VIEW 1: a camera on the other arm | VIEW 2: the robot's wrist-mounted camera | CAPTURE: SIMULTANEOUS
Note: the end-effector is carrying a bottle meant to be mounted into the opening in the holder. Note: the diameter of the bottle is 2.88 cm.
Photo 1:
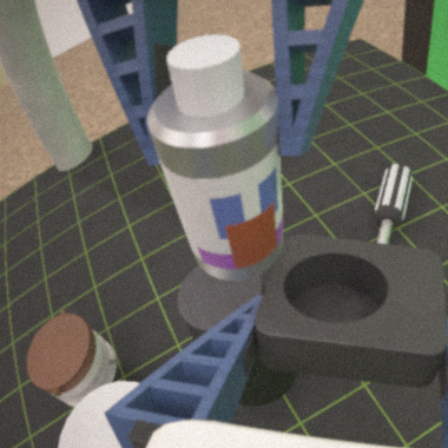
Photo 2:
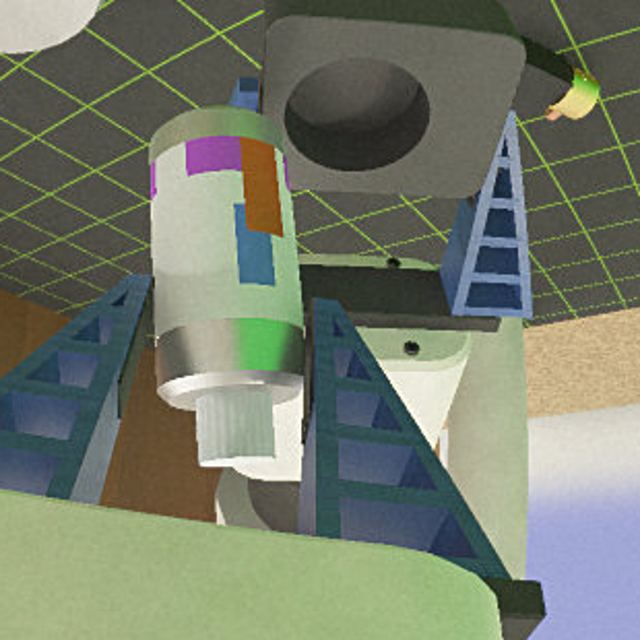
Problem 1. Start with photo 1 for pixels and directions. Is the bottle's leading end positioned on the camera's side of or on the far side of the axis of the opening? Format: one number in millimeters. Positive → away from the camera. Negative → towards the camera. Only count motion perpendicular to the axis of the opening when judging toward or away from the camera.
10
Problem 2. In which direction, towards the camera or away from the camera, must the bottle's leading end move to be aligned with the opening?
towards
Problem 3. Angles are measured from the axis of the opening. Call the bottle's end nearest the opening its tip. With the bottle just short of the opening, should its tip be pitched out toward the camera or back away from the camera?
Out toward the camera
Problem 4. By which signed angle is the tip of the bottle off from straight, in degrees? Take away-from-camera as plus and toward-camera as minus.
+19.2°
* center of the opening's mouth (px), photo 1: (336, 284)
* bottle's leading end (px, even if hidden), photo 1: (238, 244)
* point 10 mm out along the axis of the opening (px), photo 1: (337, 260)
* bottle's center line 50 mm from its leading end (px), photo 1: (214, 121)
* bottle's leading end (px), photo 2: (216, 137)
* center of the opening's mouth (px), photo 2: (357, 117)
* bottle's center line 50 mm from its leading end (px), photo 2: (231, 363)
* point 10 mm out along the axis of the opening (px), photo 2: (362, 145)
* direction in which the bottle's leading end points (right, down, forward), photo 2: [-0.06, -0.97, 0.25]
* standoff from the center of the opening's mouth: 11 mm
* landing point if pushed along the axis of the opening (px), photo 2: (218, 106)
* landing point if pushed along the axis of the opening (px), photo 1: (242, 271)
